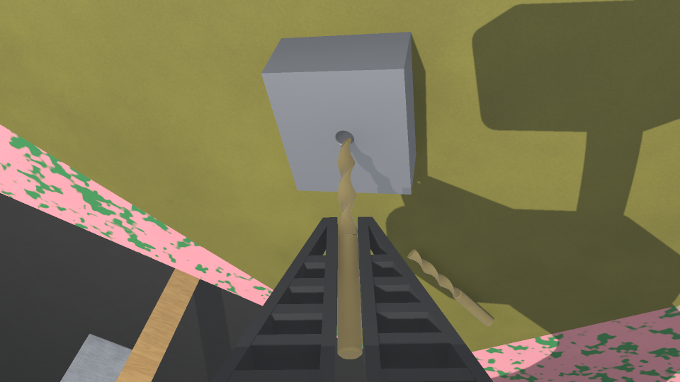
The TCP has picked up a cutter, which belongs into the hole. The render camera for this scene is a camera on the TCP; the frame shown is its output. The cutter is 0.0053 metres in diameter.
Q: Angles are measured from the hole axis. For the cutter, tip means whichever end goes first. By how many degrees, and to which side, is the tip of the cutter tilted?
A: 11° to the left
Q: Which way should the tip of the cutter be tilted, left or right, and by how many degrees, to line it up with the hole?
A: Right, 11 degrees
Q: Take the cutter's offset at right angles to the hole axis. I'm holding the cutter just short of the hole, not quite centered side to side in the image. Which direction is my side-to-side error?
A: Rightward.
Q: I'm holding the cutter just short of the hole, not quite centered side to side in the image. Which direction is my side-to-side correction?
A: Leftward.
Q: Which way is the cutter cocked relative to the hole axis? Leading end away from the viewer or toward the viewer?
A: Away
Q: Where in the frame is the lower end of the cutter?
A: (346, 143)
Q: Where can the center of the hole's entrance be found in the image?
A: (344, 138)
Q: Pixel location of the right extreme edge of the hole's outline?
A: (353, 140)
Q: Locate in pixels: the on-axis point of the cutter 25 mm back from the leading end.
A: (347, 201)
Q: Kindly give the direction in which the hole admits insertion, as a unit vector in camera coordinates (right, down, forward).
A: [0.19, -0.71, 0.67]
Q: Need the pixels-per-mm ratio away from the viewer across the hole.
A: 2.4
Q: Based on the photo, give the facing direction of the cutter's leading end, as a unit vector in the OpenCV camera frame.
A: [0.00, -0.72, 0.70]
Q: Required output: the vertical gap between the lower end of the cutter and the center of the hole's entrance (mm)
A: 2.1
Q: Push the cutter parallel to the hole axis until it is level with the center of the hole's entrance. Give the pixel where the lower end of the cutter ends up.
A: (347, 139)
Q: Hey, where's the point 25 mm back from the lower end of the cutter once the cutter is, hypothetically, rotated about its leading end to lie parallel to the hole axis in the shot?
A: (329, 201)
